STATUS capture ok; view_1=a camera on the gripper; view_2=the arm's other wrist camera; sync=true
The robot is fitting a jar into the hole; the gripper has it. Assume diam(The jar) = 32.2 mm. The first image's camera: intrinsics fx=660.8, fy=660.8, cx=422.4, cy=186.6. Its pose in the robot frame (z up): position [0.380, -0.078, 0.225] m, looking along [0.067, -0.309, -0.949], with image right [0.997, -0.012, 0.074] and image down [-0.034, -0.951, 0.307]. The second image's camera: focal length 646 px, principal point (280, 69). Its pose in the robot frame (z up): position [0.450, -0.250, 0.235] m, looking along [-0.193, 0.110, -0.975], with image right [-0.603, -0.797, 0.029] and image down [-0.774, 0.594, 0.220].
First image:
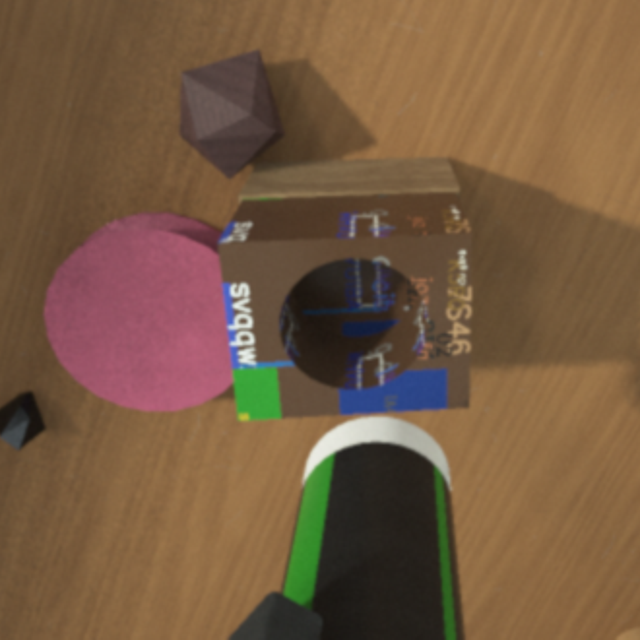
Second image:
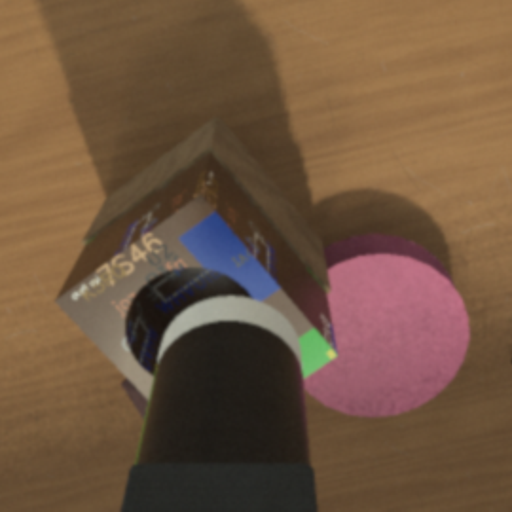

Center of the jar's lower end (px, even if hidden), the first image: (377, 472)
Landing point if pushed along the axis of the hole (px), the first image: (376, 389)
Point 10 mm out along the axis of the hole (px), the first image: (353, 346)
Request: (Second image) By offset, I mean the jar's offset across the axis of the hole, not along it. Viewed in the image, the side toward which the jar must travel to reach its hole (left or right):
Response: Left
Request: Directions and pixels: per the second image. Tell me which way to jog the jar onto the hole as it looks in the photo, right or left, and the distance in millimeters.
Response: Left, 10.2 millimeters
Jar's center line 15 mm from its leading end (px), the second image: (228, 400)
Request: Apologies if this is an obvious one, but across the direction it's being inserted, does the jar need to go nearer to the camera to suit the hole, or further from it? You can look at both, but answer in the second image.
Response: further
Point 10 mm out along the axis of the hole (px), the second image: (189, 351)
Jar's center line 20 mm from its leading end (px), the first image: (374, 543)
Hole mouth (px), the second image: (193, 328)
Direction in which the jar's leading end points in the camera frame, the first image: [-0.03, -0.28, 0.96]
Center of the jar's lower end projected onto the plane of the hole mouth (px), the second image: (236, 277)
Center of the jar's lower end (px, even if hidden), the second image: (231, 350)
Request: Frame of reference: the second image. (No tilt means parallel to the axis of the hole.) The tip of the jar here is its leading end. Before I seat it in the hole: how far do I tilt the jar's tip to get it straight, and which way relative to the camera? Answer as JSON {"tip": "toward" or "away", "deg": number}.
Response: {"tip": "away", "deg": 3}
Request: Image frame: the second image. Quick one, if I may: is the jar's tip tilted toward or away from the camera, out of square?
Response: Toward
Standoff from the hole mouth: 31.7 mm
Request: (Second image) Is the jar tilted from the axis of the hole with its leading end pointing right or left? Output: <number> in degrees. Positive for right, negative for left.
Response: 0
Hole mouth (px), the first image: (354, 326)
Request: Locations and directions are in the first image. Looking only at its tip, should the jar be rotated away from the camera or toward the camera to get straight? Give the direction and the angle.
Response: Toward the camera, 2°
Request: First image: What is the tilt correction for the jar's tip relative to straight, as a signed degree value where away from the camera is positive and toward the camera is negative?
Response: -2°
